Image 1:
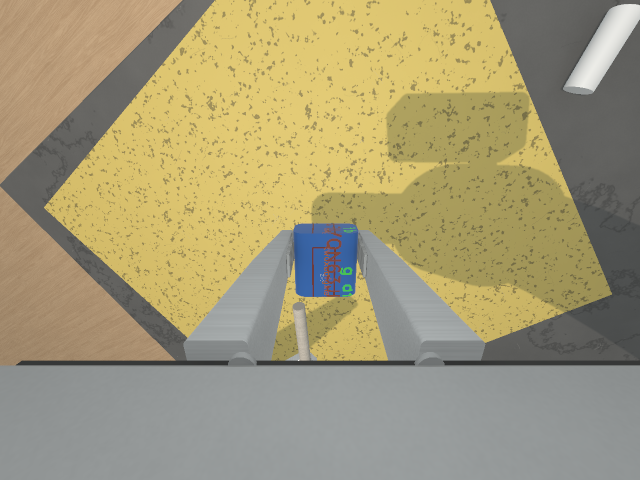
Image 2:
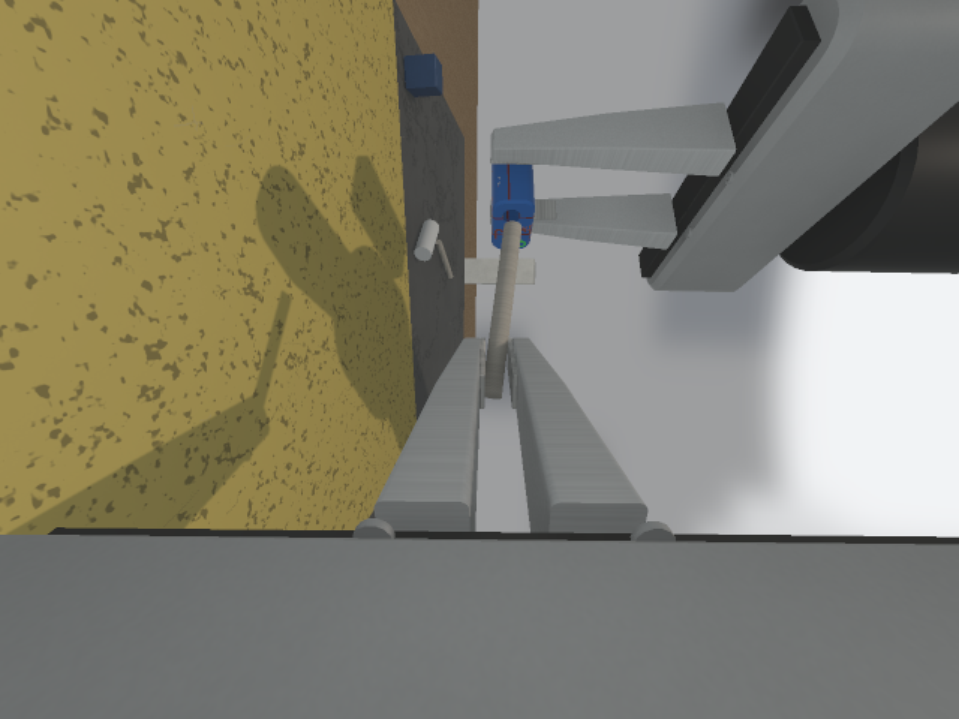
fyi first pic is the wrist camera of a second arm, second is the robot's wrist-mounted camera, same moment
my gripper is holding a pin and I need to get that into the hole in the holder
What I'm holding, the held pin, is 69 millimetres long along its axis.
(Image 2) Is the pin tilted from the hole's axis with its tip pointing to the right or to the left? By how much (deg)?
right, 7°
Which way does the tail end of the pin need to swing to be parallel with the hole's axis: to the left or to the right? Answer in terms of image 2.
right
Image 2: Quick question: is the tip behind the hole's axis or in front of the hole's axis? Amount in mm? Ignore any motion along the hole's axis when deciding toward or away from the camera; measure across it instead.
in front, 7 mm
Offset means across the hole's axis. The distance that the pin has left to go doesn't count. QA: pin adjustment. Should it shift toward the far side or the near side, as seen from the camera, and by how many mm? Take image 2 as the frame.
Far side, 7 mm
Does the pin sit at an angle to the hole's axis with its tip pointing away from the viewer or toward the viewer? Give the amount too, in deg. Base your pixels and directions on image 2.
toward, 3°
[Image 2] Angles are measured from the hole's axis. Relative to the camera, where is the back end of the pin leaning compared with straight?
Away from the camera
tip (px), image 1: (298, 306)
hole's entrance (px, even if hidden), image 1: (311, 288)
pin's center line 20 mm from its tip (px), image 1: (301, 332)
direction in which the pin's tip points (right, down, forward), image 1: [-0.06, -0.89, -0.44]
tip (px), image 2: (512, 226)
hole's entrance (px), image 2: (511, 216)
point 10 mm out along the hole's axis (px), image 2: (511, 235)
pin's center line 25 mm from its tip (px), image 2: (505, 283)
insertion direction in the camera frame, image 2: [0.01, -0.94, 0.35]
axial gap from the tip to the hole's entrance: 11 mm
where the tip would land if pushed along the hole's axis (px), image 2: (512, 203)
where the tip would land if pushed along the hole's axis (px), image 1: (298, 288)
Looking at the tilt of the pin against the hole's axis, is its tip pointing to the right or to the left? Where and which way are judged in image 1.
left
